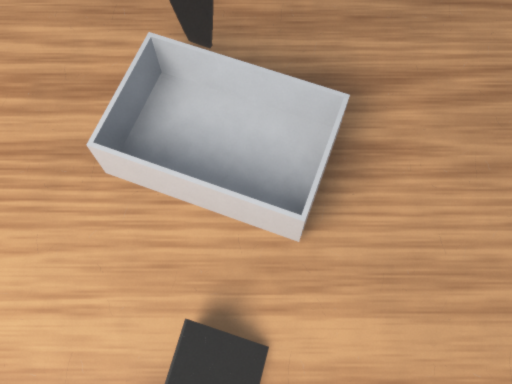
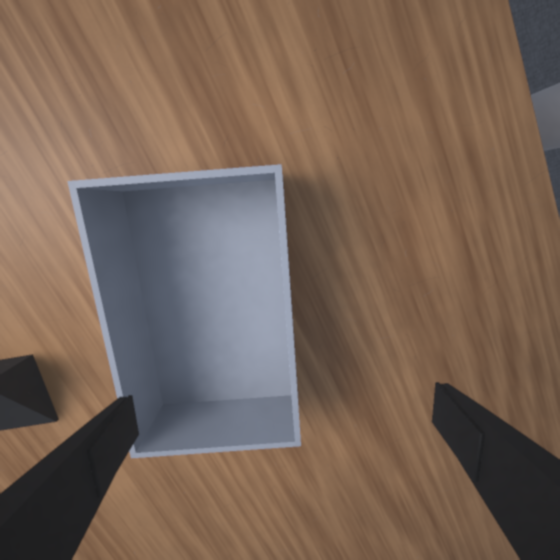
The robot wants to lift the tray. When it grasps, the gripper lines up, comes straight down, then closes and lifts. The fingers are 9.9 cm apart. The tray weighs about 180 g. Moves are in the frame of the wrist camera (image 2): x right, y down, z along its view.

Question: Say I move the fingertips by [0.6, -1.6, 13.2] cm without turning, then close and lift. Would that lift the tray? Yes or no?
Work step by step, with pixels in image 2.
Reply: Open fingertips: [225, 318] and [355, 312]
Their height above the table: 1.7 cm
Way in: clear.
The fingers overlap it by 3.9 cm from their tips.
Width at the pads: 0.3 cm
Once gripped, the pads press on it head-on.
Weight: about 180 g
Center of mass: [209, 309], 5.9 cm horizontally from the middle of where it's gripped
The pads can hold that.
Answer: Yes

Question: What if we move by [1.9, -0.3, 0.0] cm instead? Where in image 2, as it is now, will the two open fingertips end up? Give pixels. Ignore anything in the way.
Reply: [193, 406] and [490, 394]

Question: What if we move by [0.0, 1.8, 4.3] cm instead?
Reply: [178, 412] and [387, 403]
